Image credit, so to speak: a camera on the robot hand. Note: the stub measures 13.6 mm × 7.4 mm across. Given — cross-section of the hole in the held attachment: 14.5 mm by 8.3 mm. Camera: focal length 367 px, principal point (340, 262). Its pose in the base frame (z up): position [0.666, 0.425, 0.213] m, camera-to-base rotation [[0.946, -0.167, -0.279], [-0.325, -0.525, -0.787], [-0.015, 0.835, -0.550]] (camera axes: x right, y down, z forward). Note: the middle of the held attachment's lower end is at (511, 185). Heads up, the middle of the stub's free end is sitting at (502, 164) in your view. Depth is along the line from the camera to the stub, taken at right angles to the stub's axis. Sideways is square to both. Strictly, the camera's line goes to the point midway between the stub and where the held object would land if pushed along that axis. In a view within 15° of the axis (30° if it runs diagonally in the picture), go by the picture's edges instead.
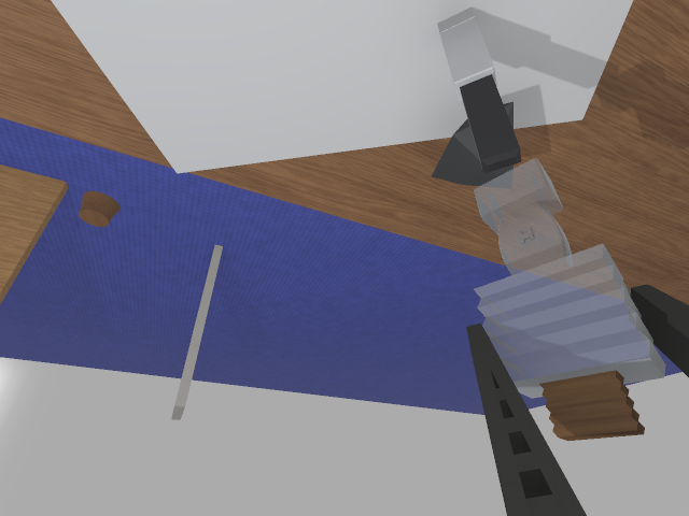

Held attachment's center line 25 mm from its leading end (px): (531, 242)
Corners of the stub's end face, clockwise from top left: (487, 165), (516, 156), (517, 163), (488, 172)
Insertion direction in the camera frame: [0.01, -0.83, 0.55]
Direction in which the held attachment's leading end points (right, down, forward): [0.00, -0.84, 0.55]
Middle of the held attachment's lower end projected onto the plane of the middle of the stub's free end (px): (505, 166)
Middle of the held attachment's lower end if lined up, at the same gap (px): (508, 183)
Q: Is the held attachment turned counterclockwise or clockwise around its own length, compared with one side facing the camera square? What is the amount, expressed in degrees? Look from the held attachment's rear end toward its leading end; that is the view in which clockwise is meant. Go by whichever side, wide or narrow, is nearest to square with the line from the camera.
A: 10° counterclockwise
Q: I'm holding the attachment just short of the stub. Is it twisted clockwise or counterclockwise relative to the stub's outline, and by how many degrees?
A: Counterclockwise, 17 degrees.
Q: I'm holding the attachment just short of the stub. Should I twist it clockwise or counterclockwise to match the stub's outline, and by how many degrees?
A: Clockwise, 17 degrees.
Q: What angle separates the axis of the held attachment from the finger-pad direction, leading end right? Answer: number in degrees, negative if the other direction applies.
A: 8
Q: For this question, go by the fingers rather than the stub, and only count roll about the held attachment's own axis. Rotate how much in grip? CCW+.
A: -28°
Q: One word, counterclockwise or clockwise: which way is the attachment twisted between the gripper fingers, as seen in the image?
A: counterclockwise
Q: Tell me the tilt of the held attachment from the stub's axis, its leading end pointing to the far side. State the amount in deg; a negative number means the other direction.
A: -1
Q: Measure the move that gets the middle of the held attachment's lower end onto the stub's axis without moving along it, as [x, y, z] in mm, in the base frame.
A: [-1.2, 1.4, 0.0]
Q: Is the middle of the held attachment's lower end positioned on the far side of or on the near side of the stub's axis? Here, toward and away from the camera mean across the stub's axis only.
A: Far side
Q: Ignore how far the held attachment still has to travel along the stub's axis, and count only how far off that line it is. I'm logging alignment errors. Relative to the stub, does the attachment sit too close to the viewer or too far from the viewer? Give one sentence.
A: It sits too far from the viewer.
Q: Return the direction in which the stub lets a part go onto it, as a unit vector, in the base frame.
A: [0.00, 0.00, -1.00]
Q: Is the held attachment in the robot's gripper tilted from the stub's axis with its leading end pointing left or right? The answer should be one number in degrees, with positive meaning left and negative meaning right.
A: 0
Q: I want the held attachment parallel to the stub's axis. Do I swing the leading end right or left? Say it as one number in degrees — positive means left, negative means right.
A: 0
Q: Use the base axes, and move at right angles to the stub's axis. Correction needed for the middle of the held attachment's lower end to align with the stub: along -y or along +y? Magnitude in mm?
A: 1 mm +y
